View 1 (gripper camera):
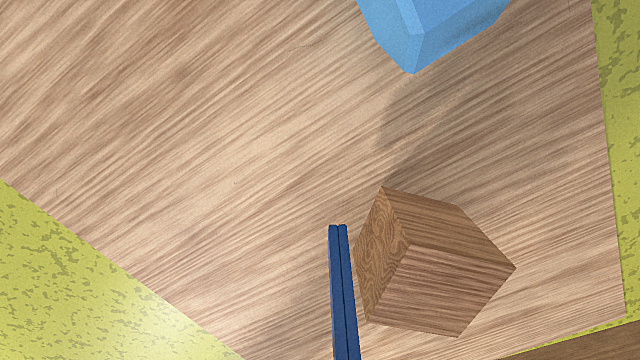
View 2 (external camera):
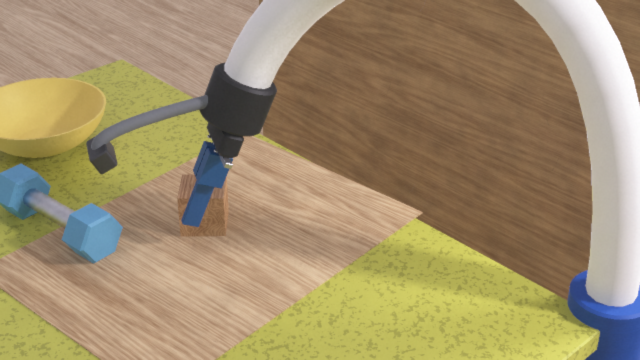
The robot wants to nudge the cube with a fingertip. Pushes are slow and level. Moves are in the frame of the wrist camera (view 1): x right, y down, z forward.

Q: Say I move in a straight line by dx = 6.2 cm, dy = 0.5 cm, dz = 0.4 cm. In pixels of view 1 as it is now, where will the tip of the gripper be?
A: [452, 240]

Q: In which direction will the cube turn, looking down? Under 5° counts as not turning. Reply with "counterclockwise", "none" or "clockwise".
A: clockwise

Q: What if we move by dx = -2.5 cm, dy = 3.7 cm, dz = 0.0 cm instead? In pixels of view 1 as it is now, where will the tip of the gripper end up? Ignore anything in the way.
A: [288, 305]

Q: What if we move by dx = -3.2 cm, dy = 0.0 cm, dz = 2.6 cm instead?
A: [281, 224]
